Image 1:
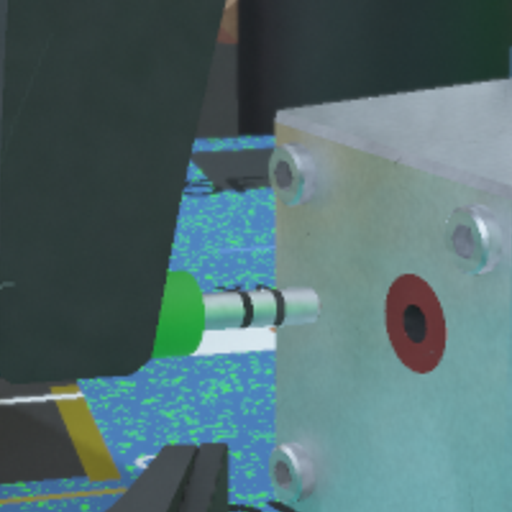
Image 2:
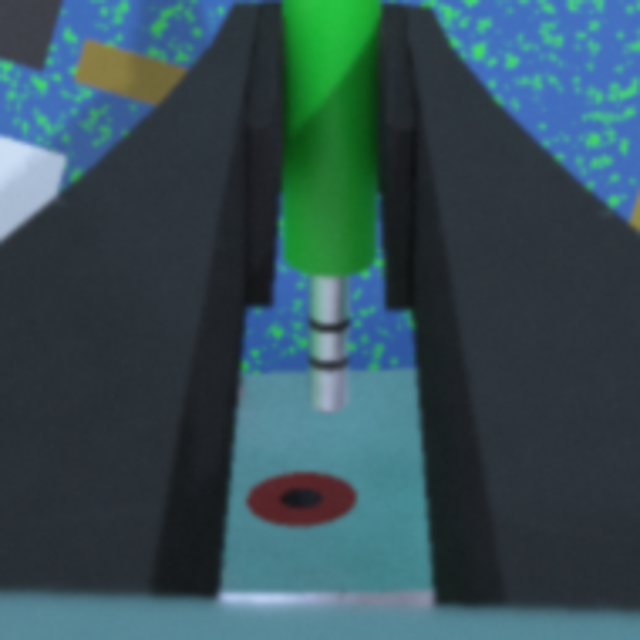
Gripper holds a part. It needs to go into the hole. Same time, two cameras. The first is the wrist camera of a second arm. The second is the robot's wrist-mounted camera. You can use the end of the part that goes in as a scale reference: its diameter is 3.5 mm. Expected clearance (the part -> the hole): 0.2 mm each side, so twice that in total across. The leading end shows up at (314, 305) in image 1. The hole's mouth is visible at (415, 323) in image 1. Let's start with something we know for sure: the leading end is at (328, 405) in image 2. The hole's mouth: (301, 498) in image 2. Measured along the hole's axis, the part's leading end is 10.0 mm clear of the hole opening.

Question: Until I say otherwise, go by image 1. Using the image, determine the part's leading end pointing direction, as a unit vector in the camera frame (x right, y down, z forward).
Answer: [0.86, -0.06, 0.51]
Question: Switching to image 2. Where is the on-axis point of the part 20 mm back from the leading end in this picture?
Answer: (330, 189)
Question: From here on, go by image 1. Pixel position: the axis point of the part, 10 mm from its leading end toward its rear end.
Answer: (222, 310)
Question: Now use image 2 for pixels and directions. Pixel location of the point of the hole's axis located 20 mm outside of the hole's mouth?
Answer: (290, 283)
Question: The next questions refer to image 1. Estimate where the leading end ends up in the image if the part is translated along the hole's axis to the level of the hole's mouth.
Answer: (398, 288)
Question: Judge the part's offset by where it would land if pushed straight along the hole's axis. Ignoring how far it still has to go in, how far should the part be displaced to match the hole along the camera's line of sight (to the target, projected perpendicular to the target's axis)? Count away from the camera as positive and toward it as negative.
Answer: -1.6 mm
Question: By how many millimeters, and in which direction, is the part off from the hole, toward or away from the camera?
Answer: 1.6 mm away from the camera
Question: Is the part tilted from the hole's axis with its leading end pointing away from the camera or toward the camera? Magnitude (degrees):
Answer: 1° toward
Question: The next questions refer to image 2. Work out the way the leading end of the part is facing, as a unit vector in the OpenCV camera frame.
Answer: [0.01, 0.97, 0.24]
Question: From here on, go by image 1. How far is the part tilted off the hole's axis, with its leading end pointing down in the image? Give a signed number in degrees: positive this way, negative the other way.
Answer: +7
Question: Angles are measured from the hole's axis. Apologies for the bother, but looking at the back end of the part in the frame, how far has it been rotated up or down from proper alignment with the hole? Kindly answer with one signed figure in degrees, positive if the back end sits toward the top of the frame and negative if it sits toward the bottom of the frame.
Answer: +7°
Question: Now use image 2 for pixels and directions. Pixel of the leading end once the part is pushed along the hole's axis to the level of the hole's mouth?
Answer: (333, 513)
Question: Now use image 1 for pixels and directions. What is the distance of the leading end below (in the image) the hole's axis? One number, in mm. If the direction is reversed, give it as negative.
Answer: -3.7
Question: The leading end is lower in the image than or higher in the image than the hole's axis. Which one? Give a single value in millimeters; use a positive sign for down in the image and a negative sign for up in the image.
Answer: -3.7
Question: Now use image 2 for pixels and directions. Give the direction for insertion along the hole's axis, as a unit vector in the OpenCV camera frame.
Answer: [0.06, 0.99, 0.14]
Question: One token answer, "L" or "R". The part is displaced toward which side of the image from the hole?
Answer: R
